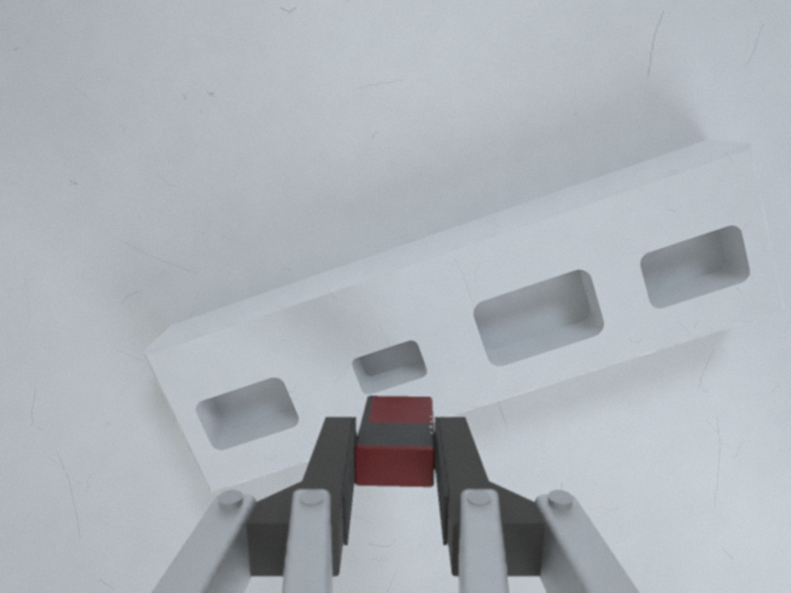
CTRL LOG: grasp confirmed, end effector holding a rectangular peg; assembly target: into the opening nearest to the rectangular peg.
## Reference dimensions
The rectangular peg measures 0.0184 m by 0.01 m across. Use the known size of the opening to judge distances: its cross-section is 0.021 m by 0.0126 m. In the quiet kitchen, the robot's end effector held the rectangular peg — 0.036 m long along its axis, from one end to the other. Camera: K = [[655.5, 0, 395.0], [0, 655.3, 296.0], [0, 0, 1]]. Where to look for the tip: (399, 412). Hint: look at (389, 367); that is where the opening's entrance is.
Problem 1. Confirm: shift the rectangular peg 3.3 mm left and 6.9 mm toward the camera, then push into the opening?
No. Tilt the rectangular peg's back end 5° away from the camera, pivoting on its tip. Twist it 19° counterclockwise, as seen from its back end. Then make that move, and push it straight in.
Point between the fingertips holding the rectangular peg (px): (395, 437)
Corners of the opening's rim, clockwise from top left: (349, 360), (415, 338), (429, 375), (364, 396)
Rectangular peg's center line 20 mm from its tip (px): (396, 440)
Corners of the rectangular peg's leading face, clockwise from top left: (368, 396), (430, 397), (430, 427), (369, 426)
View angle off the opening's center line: 22°
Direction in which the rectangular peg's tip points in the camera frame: [0.04, -0.18, 0.98]
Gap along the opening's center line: 16.0 mm
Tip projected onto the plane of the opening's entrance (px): (399, 389)
